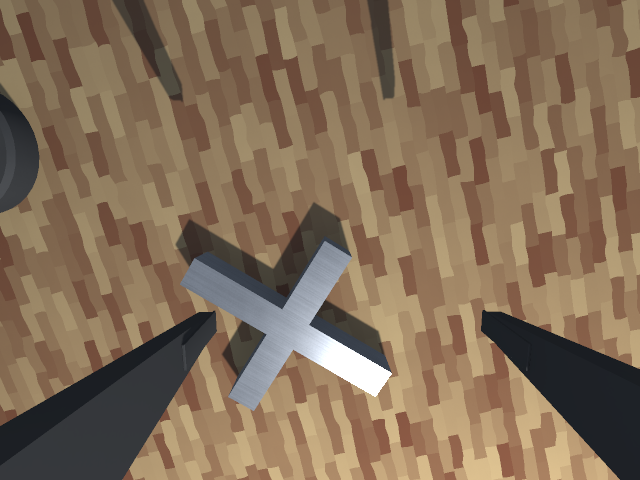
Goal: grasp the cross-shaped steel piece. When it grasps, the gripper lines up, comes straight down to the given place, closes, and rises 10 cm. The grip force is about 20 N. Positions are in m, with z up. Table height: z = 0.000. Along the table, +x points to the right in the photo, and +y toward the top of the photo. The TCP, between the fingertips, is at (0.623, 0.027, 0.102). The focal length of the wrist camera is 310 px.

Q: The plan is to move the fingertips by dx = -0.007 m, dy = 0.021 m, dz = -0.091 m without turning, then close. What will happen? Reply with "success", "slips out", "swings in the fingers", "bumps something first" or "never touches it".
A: slips out

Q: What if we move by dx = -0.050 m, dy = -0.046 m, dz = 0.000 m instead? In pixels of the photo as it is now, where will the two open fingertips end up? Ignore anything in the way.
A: (108, 420) and (358, 420)

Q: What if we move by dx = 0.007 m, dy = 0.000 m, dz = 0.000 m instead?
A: (232, 321) and (497, 320)

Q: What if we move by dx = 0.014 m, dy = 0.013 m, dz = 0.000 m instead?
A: (248, 291) and (518, 290)

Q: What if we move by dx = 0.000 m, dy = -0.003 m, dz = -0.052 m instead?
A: (247, 290) and (435, 289)
